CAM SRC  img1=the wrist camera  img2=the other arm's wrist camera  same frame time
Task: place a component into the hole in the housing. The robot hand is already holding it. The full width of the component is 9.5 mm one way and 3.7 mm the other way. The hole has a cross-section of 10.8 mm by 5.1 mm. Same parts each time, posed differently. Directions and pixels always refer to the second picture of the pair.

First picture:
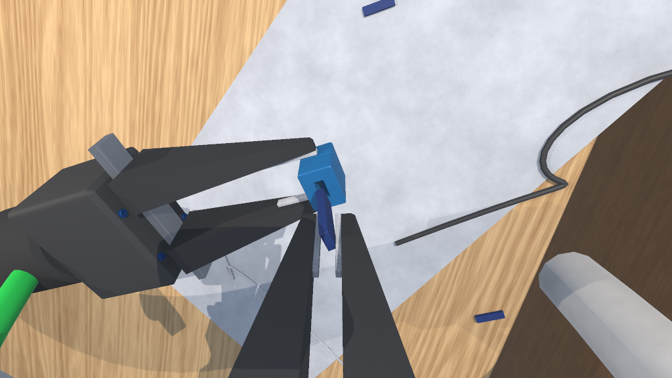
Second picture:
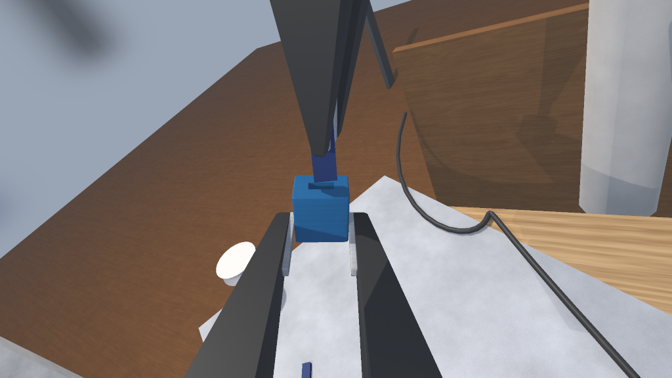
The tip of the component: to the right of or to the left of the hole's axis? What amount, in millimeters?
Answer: 1.9 mm right
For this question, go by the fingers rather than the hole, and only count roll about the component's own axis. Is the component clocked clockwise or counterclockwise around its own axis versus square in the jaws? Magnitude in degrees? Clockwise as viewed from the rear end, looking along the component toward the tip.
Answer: 22 deg counterclockwise
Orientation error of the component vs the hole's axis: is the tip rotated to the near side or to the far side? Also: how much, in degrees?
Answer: 7 deg to the near side
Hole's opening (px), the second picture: [321, 185]

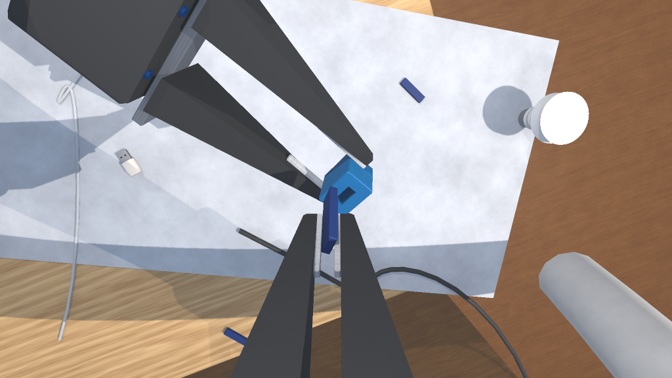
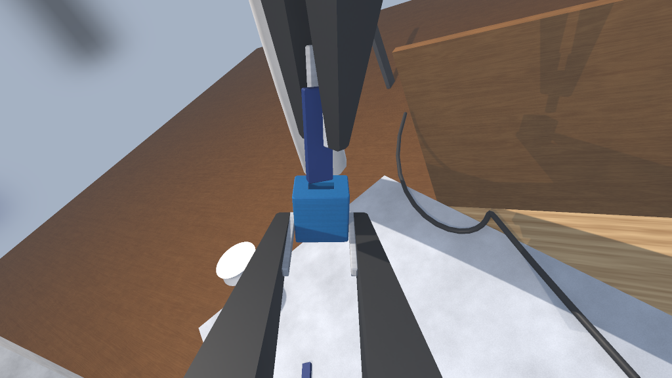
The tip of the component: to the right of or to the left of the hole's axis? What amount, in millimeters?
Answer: 0.5 mm left
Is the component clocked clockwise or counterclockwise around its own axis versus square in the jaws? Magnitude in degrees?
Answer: 22 deg clockwise
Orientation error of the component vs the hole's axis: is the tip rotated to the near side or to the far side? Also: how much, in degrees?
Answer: 7 deg to the near side
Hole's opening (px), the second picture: [321, 185]

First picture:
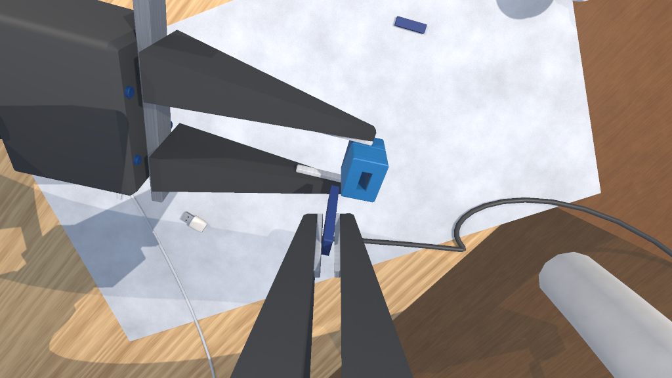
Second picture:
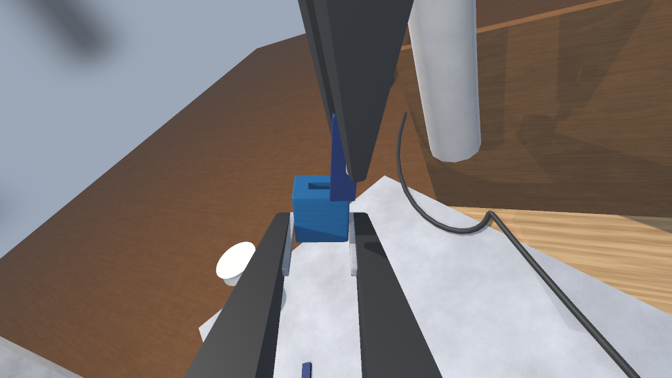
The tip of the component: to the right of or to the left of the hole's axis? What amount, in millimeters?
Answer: 8.4 mm right
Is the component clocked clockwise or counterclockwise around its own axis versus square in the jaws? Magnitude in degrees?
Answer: 12 deg clockwise
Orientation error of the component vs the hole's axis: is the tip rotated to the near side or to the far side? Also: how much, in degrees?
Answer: 3 deg to the far side
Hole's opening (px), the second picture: [321, 185]

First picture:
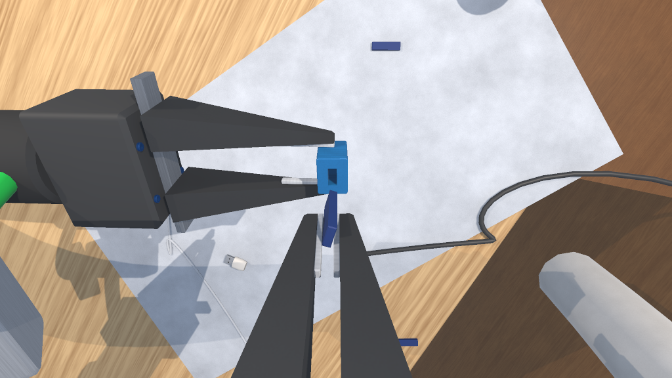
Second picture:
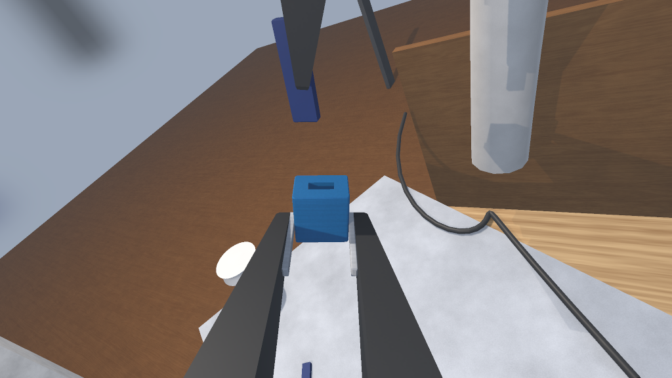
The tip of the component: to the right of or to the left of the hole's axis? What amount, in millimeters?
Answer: 4.6 mm left
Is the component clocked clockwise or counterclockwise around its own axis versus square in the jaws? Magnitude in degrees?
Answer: 17 deg clockwise
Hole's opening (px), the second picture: [321, 185]

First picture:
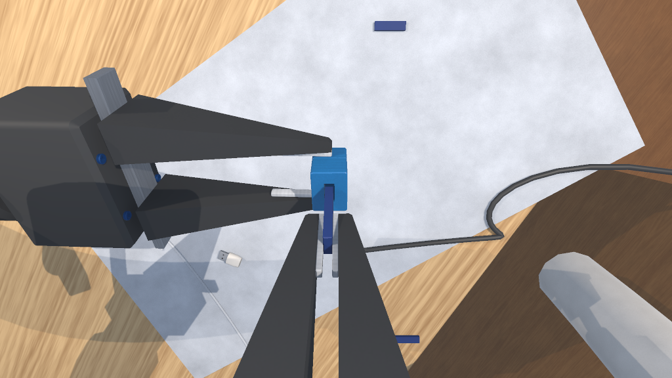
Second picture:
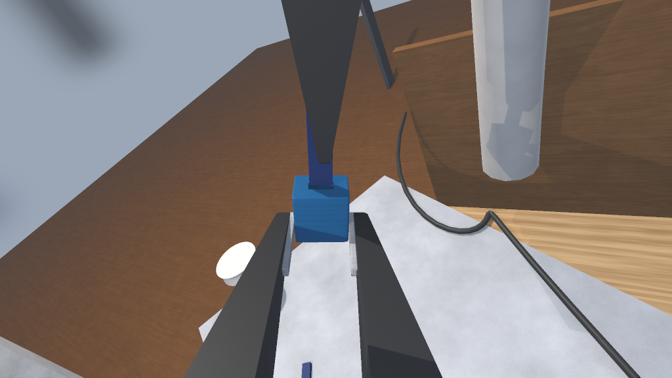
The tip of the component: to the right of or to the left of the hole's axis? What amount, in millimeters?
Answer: 0.0 mm
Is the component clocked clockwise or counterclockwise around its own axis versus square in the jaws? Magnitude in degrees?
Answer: 0 deg
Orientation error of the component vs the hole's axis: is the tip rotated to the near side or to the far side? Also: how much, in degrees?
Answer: 0 deg
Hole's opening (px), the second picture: [321, 185]
